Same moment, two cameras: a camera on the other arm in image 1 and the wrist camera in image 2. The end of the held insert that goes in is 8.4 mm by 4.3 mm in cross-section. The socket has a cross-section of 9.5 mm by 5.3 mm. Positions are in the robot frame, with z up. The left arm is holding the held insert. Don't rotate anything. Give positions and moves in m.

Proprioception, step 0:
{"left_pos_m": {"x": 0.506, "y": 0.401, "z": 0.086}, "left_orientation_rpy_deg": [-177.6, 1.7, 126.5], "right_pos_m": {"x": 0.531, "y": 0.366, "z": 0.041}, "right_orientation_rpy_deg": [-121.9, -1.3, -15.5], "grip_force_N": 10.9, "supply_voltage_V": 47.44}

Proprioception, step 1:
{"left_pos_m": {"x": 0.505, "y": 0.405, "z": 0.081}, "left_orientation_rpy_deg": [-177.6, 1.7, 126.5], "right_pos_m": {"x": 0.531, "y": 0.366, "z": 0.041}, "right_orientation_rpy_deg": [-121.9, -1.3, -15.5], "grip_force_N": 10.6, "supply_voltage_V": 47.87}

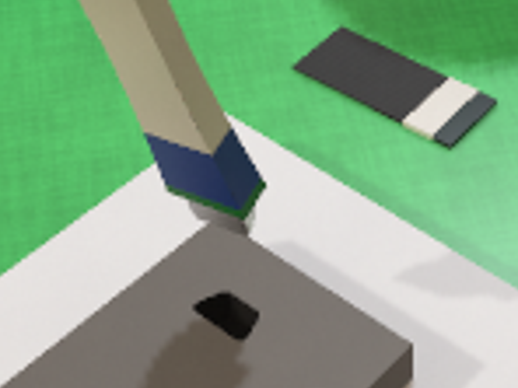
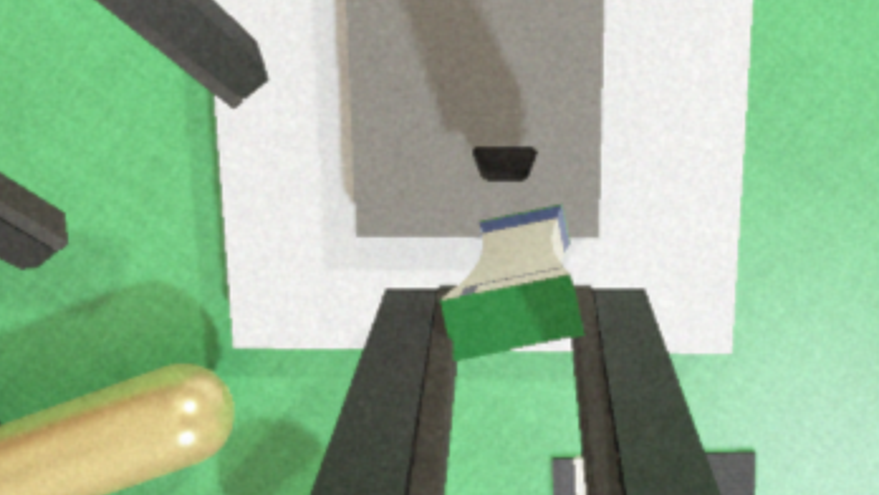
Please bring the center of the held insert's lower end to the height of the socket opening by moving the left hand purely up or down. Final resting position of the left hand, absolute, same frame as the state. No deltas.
{"x": 0.505, "y": 0.405, "z": 0.069}
